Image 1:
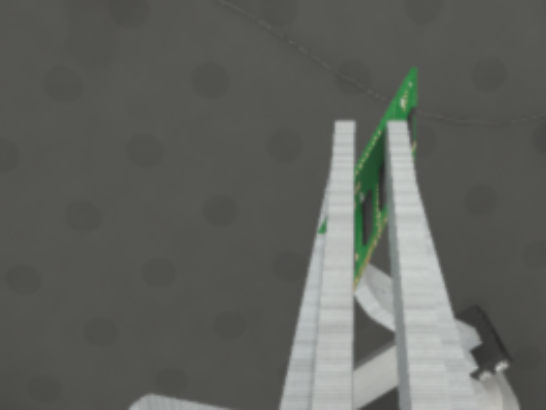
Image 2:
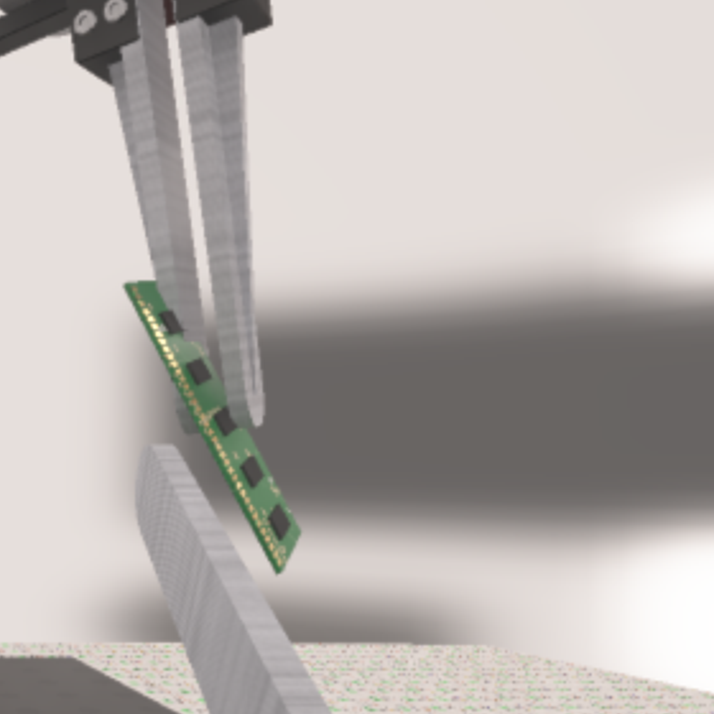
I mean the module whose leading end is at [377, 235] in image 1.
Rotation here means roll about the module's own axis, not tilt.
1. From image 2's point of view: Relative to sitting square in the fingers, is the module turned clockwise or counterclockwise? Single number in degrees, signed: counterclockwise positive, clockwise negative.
19
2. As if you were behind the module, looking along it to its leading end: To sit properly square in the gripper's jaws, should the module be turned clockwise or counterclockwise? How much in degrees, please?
counterclockwise, 19°
